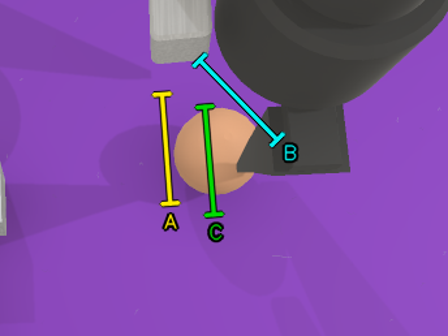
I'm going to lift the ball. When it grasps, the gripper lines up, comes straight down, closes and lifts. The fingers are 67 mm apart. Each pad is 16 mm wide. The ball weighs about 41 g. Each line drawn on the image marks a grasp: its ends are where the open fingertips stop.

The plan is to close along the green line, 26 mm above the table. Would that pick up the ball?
Yes
